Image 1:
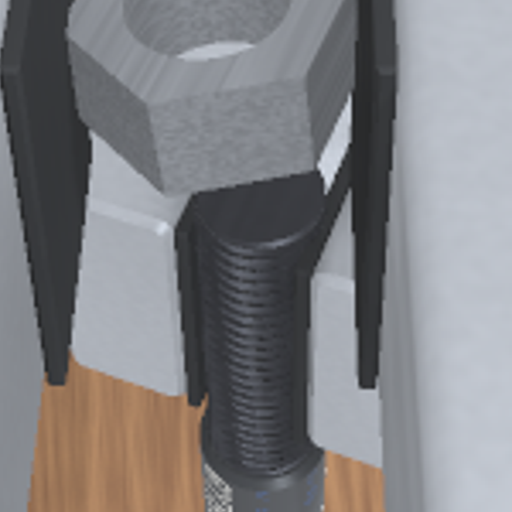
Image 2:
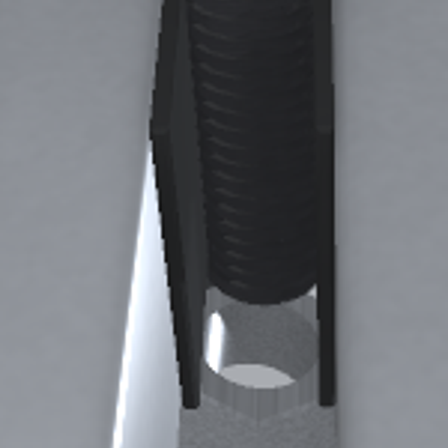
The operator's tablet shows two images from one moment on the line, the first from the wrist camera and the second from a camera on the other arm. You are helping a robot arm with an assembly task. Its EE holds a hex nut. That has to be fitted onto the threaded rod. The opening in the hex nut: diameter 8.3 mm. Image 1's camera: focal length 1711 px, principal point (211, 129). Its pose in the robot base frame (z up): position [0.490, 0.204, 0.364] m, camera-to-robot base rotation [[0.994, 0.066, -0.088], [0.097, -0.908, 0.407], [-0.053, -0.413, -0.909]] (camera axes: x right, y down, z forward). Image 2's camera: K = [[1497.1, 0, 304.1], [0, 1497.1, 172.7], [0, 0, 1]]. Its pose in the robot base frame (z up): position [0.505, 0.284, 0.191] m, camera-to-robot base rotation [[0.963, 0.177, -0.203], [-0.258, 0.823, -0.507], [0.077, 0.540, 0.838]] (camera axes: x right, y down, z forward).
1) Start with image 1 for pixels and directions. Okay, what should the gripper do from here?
Tilt the hex nut's rear end 4.9° right and 6.4° to the near side, pivoting on its leading end. Shift the hex nut 2 mm right and 2 mm to the far side. Then slide it straight on.
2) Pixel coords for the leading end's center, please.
(222, 97)
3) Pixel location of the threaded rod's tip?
(260, 190)
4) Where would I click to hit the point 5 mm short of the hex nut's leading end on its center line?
(211, 27)
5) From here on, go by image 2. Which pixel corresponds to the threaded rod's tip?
(266, 261)
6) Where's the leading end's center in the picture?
(259, 342)
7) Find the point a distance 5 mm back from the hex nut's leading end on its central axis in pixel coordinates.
(253, 390)
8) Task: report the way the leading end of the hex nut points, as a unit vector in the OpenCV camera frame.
[0.10, -0.76, -0.65]
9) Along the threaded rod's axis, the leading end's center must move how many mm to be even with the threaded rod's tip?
12 mm
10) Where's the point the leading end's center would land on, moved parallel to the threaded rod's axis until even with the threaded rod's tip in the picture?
(253, 228)
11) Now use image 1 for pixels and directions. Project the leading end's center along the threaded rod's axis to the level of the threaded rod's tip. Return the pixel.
(227, 223)
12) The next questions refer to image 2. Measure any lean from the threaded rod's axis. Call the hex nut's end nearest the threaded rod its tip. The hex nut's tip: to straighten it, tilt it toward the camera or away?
Toward, by 3.6°.
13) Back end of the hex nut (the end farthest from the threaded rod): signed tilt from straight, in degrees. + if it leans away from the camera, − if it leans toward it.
-3.6°
